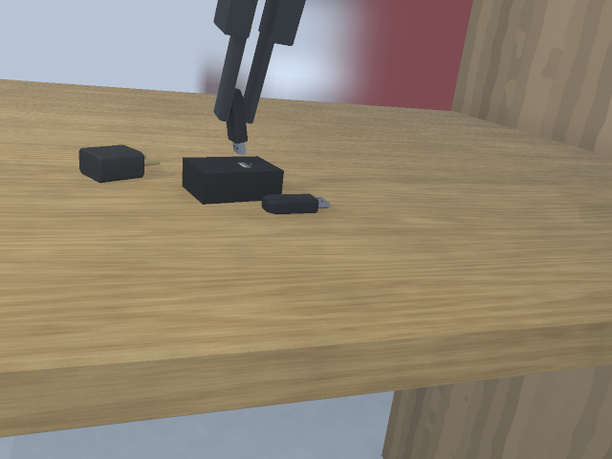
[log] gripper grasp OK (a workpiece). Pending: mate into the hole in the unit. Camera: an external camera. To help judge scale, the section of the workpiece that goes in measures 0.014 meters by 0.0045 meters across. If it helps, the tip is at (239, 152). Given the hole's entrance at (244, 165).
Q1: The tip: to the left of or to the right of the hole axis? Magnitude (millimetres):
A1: Left, 4 mm
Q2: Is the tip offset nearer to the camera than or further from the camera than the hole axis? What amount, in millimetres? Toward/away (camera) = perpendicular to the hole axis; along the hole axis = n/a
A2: Unclear from this view: probably between 2 mm nearer and 11 mm further. A closer look or another angle would help.
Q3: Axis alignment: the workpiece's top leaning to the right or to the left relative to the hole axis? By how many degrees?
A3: Left, 9.5°
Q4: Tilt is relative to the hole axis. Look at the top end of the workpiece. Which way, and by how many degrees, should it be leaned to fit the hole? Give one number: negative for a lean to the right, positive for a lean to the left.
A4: -9.5°
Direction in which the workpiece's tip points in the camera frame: [0.05, 0.90, 0.43]
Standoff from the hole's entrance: 7 mm
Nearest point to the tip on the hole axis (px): (244, 155)
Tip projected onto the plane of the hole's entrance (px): (238, 161)
